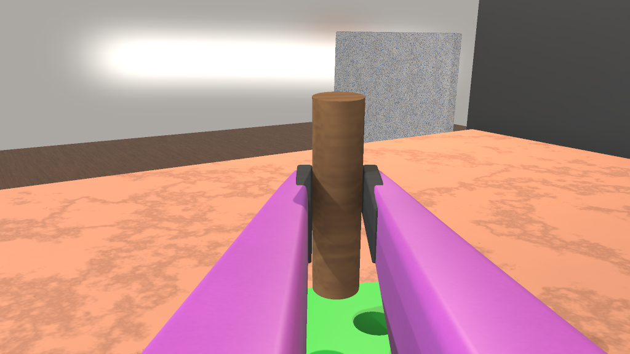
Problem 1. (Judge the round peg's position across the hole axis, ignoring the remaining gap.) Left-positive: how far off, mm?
15 mm
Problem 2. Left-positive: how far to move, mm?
-15 mm
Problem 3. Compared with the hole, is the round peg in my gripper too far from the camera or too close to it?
It's too close to the camera.
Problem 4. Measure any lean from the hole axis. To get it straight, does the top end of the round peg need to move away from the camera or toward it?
Away
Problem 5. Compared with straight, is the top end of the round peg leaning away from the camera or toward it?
Toward
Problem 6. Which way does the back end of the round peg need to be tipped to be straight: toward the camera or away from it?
The back end needs to be tipped away from the camera.
